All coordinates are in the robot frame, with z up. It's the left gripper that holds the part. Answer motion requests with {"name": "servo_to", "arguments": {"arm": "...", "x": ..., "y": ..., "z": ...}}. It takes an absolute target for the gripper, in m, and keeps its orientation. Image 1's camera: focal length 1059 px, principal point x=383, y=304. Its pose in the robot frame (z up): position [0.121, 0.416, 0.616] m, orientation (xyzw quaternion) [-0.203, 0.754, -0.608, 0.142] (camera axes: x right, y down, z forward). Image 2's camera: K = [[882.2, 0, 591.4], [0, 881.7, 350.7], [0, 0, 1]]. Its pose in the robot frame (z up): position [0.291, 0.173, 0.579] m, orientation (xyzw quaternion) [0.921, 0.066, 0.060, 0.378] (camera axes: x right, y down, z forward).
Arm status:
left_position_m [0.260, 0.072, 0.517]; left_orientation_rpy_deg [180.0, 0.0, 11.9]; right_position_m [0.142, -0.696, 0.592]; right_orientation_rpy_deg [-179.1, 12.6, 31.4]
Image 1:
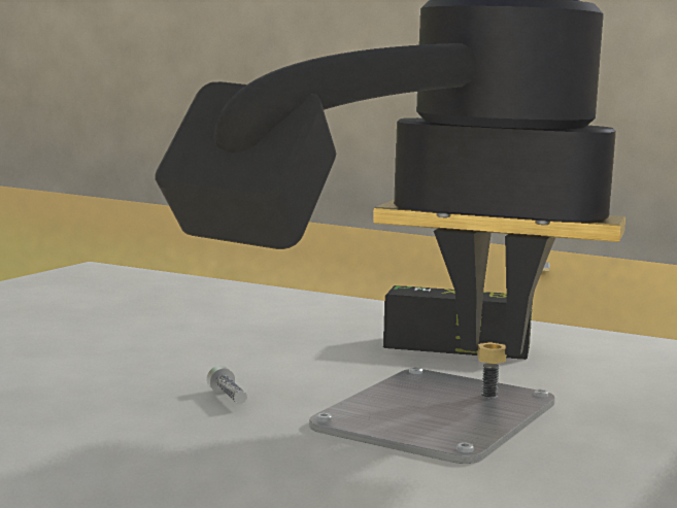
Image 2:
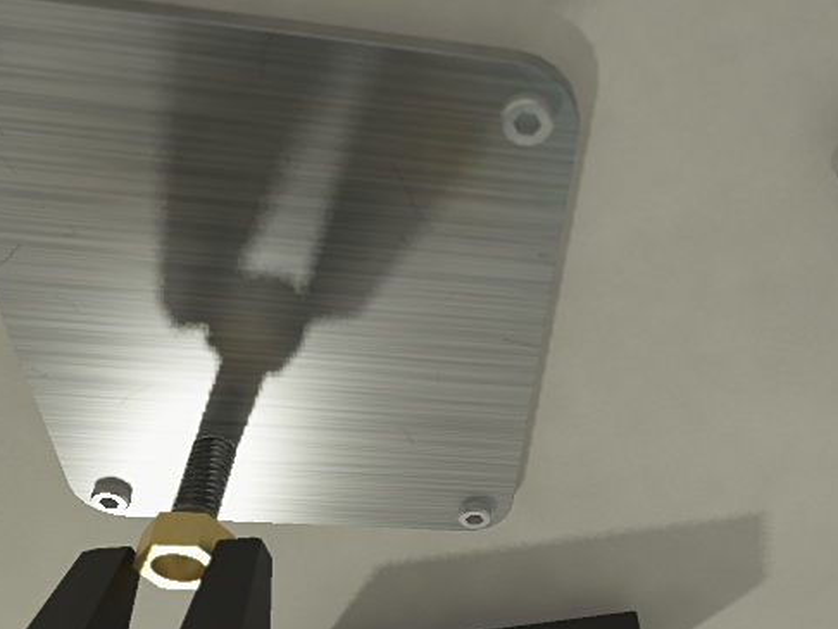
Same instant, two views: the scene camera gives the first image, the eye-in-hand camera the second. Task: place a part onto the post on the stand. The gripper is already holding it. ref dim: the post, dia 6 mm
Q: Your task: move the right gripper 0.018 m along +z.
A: {"name": "servo_to", "arguments": {"arm": "right", "x": 0.142, "y": -0.696, "z": 0.610}}
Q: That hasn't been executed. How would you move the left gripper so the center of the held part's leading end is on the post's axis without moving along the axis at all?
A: {"name": "servo_to", "arguments": {"arm": "left", "x": 0.260, "y": 0.072, "z": 0.517}}
